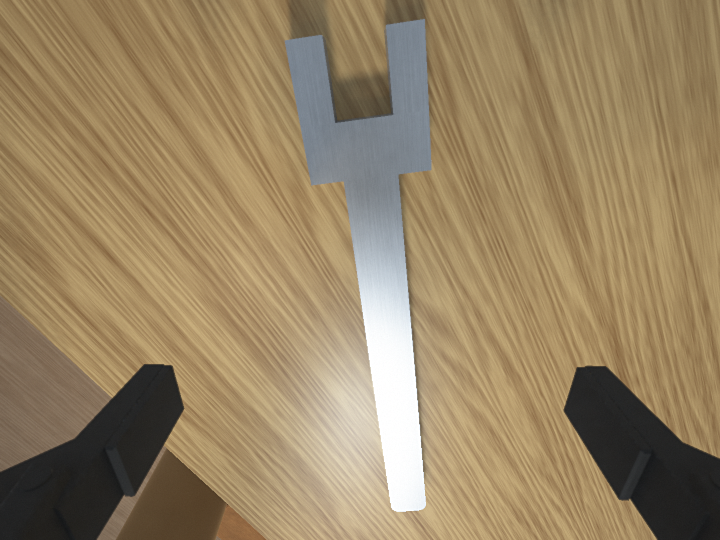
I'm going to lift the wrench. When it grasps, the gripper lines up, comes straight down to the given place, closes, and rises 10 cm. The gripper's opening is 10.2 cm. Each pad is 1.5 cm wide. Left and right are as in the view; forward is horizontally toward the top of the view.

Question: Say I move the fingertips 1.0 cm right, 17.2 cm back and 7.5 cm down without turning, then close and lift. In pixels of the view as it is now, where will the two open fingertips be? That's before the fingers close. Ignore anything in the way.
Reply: (302, 510) and (462, 511)

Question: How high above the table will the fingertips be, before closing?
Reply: 0.8 cm

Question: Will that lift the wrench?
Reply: No

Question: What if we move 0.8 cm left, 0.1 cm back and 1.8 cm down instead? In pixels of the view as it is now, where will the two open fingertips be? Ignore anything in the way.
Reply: (180, 347) and (511, 348)

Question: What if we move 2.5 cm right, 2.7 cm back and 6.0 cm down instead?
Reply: (309, 337) and (543, 338)

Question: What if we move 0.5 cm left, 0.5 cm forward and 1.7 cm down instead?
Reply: (183, 332) and (526, 333)

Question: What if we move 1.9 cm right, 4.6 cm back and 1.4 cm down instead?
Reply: (280, 459) and (572, 461)

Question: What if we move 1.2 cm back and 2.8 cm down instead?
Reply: (222, 356) and (520, 358)

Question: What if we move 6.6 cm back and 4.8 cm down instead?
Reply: (256, 423) and (481, 424)

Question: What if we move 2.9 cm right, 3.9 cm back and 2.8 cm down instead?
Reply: (312, 414) and (586, 416)

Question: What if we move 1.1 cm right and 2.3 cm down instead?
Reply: (244, 336) and (566, 337)
